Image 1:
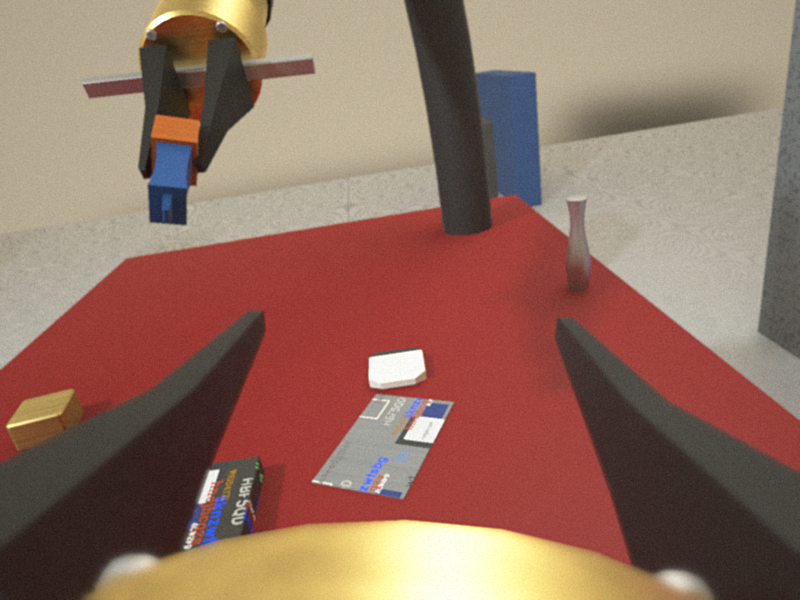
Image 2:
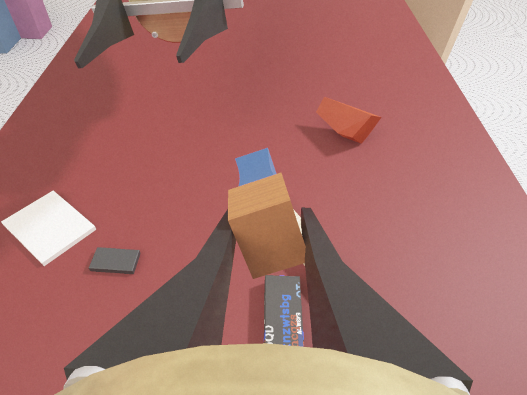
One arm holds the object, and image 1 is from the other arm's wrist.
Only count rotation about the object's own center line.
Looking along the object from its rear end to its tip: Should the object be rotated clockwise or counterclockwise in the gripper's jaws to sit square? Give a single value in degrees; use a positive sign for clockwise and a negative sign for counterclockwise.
19

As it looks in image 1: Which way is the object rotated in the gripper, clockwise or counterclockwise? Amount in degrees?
19 deg clockwise

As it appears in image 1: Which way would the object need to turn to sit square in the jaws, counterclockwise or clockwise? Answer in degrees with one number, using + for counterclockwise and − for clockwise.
19

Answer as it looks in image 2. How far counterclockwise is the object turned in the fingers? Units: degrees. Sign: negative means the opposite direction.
19
